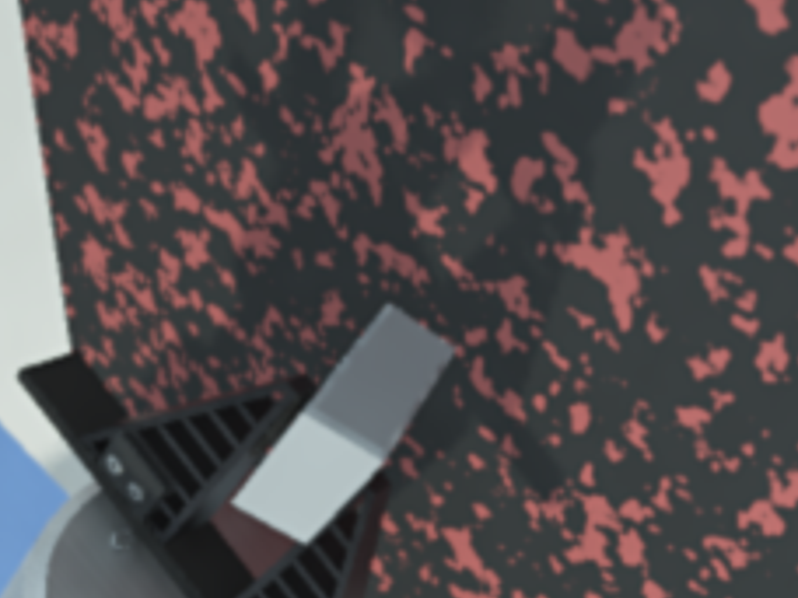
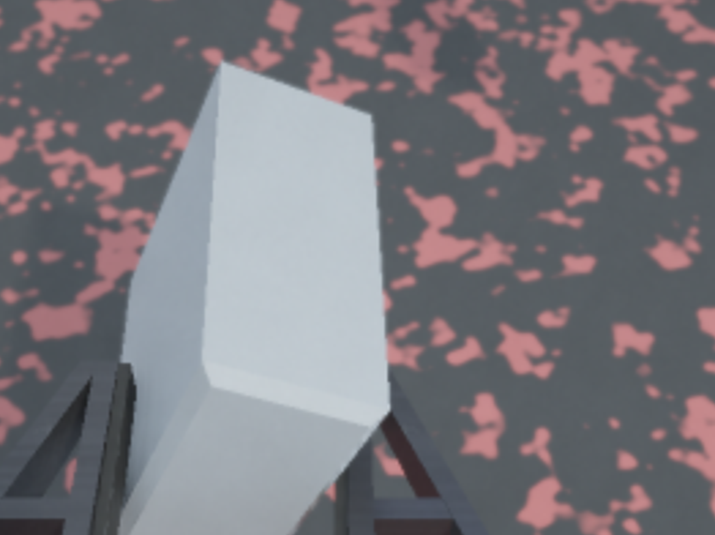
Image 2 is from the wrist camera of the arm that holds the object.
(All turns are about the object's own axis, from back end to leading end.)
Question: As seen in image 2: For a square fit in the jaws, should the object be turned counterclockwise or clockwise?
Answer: Counterclockwise
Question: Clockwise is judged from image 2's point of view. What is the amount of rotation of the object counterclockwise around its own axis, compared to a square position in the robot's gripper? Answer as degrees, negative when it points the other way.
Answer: -24
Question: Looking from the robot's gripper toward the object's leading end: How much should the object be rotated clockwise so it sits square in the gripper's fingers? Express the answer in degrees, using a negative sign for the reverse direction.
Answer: -24
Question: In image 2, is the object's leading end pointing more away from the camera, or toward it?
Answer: Away
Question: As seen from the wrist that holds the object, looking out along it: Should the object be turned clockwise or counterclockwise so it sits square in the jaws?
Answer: Counterclockwise
